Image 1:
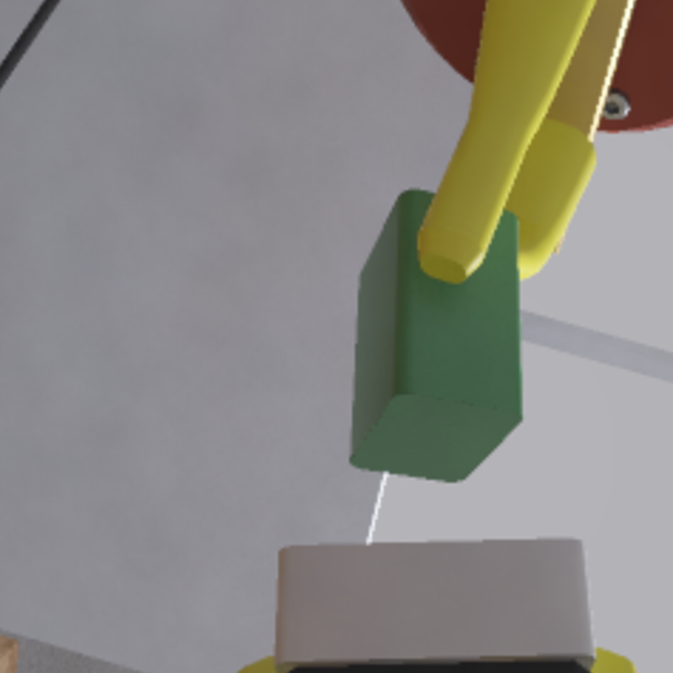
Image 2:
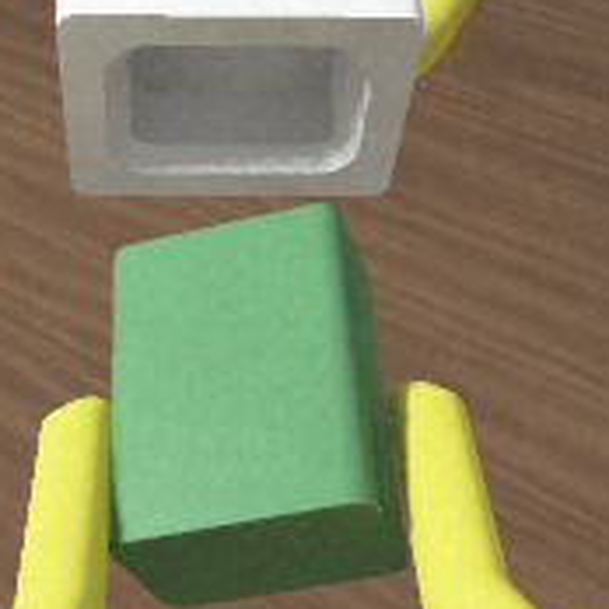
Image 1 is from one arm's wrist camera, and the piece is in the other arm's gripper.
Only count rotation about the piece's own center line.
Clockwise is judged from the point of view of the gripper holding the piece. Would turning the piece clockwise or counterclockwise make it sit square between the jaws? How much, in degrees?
Clockwise, 16 deg

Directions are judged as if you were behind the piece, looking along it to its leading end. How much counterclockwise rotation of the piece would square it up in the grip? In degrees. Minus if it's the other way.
-16

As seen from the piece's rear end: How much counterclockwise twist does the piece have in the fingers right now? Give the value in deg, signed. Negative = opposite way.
16
